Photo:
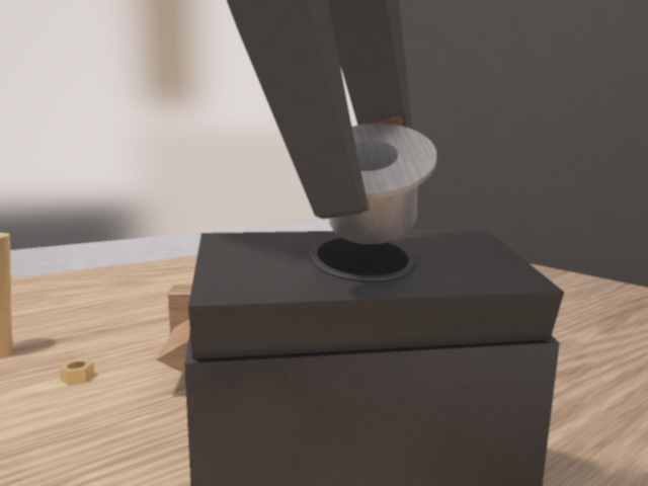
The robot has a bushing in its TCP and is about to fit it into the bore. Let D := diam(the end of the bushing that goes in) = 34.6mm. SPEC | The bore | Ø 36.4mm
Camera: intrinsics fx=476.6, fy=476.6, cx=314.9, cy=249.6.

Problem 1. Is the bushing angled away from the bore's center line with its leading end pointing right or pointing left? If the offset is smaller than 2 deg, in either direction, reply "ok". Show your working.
Leading end at (371, 215)
20 mm back along its center line: (370, 172)
If it were straight, that would be at (376, 165)
The difference has a component of 5.9 px left
At about 2.7 px/mm, that's 5.9 / 2.7 = 2.2 mm
Its rear end leans asin(2.2 / 20) = 6° that way, so its leading end points right
Answer: Right
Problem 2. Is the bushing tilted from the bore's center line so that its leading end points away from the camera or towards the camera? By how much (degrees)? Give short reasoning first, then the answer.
If it were straight, the bushing would be seen about 70° from end-on
It's seen about 52° from end-on
Its rear end leans 70 - 52 = 18° towards the camera, so its leading end points away from the camera
Answer: Away, 18 deg
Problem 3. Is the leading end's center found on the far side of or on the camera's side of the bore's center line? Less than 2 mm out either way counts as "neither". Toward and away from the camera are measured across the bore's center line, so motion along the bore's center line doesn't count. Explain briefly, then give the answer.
Leading end at (371, 215), bore at (362, 254)
Gap along the axis ≈ 14.8 mm
Pushed straight in, it lands at (368, 249)
Its miss has a component of 6.2 px away from the camera
Scale that way ≈ 1.02 px/mm
Offset = 6.2 / 1.02 = 6.1 mm
Answer: Far side
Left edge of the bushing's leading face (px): (328, 215)
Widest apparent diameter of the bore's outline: 92 px
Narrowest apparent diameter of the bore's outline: 38 px
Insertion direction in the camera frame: [-0.04, 0.91, 0.41]
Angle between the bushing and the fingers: 29 deg
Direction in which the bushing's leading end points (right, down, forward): [0.11, 0.74, 0.67]
